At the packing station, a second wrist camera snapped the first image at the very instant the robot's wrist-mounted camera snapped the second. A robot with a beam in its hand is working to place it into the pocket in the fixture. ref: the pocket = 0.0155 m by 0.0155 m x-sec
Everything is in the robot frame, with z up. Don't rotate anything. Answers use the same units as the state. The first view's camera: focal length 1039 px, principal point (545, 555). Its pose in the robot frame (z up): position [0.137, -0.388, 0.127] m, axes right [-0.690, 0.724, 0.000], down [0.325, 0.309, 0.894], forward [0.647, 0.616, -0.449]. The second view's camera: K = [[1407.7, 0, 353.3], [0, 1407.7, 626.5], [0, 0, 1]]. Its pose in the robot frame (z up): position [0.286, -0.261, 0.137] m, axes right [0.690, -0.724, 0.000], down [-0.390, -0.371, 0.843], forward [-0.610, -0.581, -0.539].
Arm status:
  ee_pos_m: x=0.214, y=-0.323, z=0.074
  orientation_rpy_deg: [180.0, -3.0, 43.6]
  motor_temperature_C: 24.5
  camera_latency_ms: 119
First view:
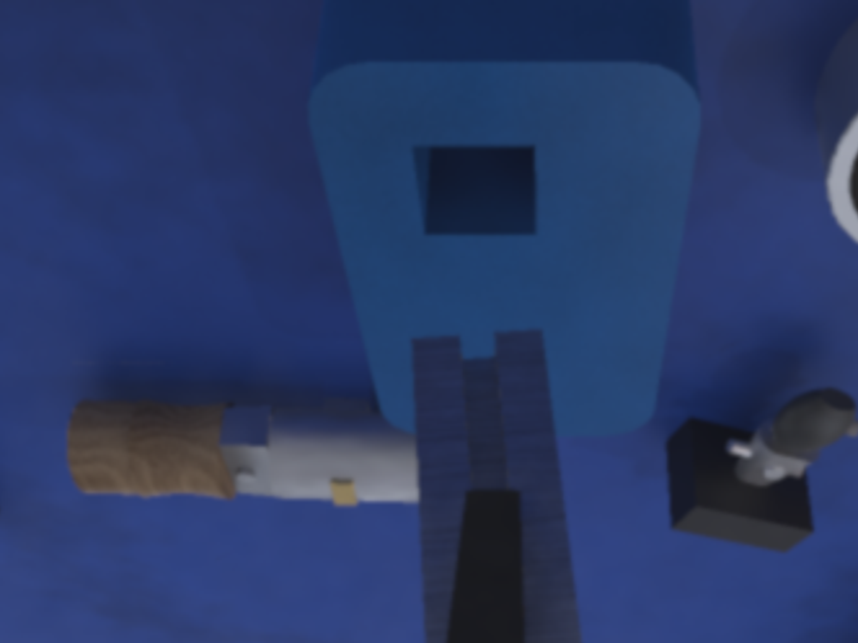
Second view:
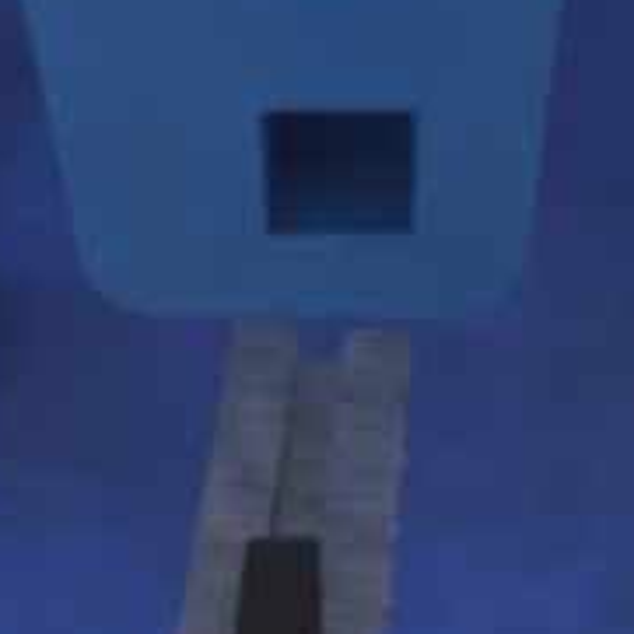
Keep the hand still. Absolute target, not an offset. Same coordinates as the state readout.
x=0.214, y=-0.323, z=0.074
